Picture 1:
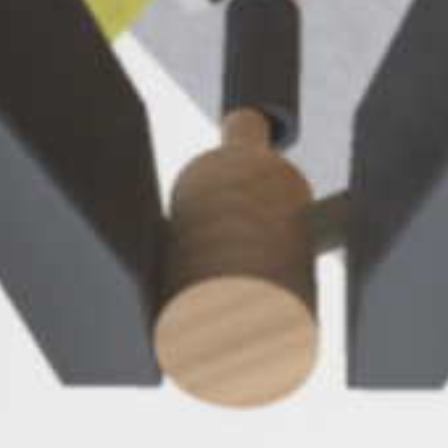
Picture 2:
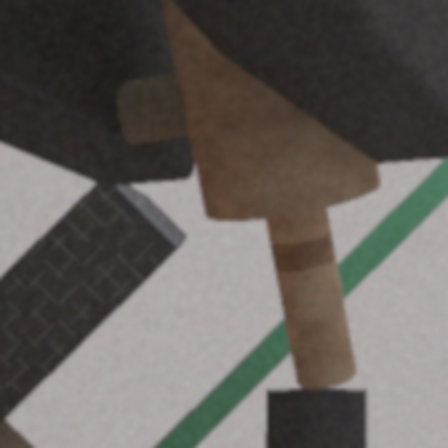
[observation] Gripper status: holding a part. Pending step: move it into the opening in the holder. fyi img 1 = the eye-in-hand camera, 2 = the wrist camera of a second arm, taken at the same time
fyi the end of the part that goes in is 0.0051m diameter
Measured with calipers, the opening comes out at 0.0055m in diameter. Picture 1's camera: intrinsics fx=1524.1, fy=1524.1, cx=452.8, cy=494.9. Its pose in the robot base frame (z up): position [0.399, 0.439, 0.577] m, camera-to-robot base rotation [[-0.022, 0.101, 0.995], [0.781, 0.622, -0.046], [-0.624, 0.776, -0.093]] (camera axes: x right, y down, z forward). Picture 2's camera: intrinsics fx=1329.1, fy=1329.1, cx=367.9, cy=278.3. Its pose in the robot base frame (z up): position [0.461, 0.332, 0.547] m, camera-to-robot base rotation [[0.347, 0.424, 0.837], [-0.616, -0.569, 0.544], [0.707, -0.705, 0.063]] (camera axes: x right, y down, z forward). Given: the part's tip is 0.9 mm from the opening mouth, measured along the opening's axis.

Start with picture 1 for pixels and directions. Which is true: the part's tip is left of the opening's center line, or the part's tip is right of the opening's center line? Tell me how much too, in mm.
1.6 mm left
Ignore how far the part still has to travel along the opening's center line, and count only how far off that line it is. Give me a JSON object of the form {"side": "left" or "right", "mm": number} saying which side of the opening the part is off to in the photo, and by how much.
{"side": "left", "mm": 1.6}
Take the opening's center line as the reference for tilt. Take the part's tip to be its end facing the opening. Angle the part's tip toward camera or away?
toward
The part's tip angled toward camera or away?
away
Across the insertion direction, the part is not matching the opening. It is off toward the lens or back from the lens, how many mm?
Toward the lens, 0.9 mm.
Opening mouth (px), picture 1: (260, 130)
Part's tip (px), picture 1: (244, 129)
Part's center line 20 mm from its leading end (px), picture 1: (241, 233)
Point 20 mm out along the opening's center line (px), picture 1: (255, 283)
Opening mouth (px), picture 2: (316, 389)
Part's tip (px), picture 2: (327, 379)
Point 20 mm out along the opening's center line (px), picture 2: (316, 156)
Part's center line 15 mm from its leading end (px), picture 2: (294, 205)
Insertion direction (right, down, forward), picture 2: [0.00, 1.00, -0.06]
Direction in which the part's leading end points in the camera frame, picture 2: [0.17, 0.96, 0.24]
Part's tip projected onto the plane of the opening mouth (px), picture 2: (327, 390)
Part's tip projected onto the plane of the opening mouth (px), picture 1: (245, 123)
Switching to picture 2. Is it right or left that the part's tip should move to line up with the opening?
Left
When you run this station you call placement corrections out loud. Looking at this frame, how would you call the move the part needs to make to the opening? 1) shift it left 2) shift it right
1
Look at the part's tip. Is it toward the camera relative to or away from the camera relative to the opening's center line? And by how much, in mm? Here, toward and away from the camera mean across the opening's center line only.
1.6 mm toward
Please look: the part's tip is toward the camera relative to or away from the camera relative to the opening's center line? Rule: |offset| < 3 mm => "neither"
neither
